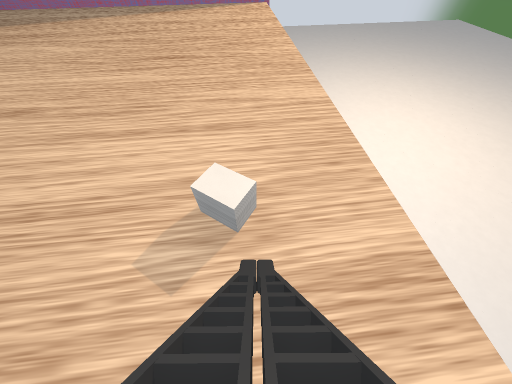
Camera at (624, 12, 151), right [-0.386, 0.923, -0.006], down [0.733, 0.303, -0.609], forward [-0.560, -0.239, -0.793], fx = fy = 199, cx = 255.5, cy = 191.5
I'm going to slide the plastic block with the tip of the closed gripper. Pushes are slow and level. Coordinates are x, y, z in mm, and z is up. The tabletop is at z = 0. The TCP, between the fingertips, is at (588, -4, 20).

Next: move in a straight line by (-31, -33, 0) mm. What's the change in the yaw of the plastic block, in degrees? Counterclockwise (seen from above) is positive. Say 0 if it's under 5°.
0

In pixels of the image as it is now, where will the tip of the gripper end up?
(232, 212)

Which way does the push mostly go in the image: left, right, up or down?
up

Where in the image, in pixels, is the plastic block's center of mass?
(226, 197)
